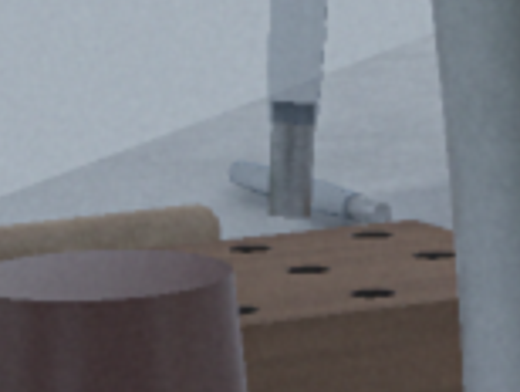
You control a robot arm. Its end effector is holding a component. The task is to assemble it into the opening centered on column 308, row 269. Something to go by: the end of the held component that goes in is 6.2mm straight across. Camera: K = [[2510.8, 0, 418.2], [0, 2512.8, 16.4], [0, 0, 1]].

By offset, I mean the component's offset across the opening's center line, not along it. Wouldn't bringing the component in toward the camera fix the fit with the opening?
No
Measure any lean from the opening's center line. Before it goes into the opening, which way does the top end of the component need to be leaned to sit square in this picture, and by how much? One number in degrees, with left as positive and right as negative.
4°
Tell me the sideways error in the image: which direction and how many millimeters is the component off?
Left, 2.6 mm
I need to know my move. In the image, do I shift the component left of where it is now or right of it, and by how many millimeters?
Right of it, 2.6 mm
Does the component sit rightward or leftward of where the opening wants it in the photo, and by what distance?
Leftward, 2.6 mm
